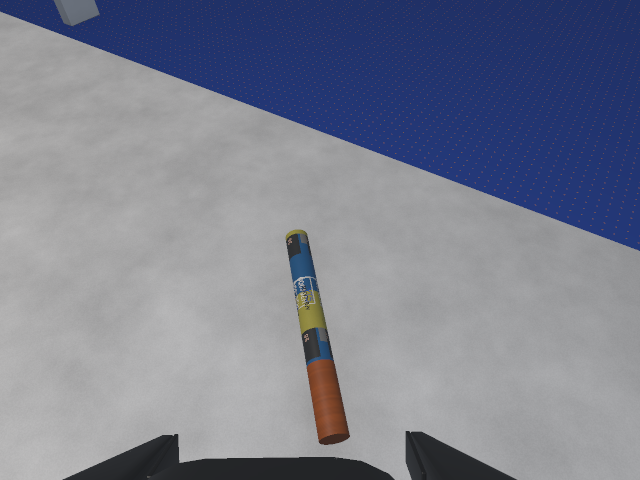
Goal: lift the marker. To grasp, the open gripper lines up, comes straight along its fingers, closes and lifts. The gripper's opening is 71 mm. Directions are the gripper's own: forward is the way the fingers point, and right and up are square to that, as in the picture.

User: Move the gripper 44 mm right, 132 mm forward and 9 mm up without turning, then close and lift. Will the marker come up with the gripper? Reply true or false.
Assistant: false

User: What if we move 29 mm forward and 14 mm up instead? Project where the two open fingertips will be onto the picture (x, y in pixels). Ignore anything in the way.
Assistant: [202, 372] and [390, 370]

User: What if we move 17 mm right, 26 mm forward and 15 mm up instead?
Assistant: [244, 370] and [436, 368]
